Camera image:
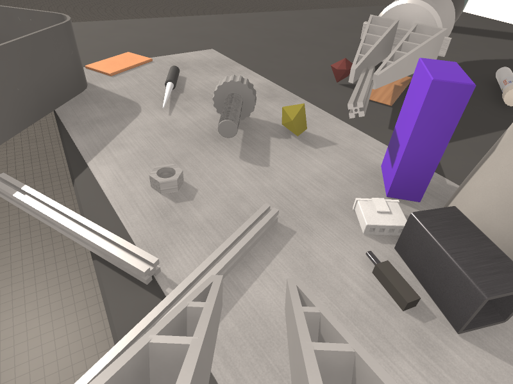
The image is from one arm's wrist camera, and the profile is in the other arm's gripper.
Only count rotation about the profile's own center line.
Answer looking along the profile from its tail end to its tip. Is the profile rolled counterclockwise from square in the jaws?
no
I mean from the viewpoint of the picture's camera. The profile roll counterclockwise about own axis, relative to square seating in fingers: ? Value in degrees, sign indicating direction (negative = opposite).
23
